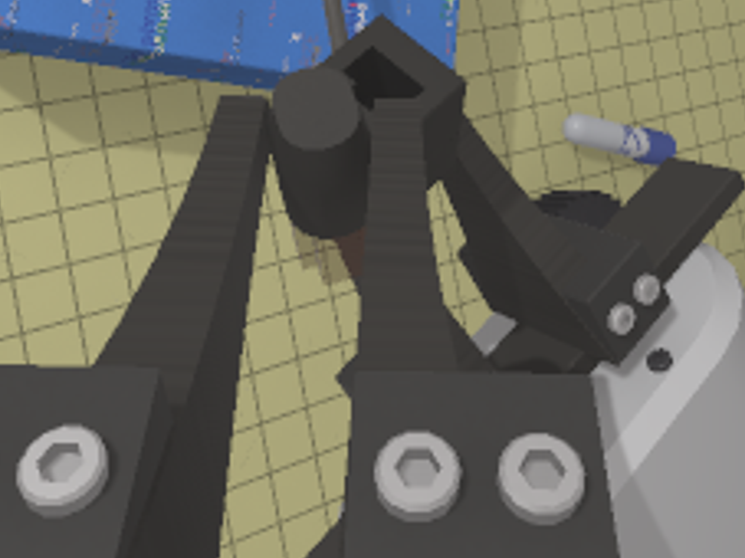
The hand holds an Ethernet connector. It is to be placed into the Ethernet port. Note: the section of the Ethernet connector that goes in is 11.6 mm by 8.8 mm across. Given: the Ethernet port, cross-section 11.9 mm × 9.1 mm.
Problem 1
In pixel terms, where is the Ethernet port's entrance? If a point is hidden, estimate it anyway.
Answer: (383, 79)

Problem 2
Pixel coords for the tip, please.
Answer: (336, 245)

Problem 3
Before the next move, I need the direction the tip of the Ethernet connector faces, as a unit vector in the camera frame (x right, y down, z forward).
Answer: [0.01, 0.63, 0.78]

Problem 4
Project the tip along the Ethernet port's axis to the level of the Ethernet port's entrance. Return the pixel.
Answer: (336, 247)

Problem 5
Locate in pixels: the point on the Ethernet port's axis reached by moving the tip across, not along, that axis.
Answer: (383, 77)

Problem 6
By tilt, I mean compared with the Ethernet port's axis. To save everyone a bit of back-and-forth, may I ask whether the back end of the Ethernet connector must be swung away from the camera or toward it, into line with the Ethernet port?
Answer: Toward

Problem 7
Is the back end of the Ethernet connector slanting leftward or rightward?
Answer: It slants leftward.

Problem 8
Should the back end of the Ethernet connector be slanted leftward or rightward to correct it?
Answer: It should be slanted rightward.

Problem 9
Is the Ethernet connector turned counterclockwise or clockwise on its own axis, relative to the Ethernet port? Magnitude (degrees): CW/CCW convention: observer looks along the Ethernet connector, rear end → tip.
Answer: 28° clockwise

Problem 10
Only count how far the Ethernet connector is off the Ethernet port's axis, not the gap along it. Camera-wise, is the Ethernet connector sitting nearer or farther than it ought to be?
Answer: nearer

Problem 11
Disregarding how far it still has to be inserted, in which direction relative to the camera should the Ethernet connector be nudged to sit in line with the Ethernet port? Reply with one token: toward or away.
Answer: away
